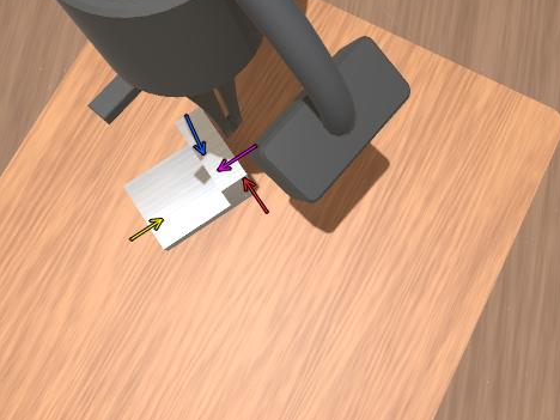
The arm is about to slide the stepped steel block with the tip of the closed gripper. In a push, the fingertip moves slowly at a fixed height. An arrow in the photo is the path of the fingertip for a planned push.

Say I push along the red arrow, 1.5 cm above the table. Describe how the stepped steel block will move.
It slides, and turns counterclockwise by about 10° (seen from above).
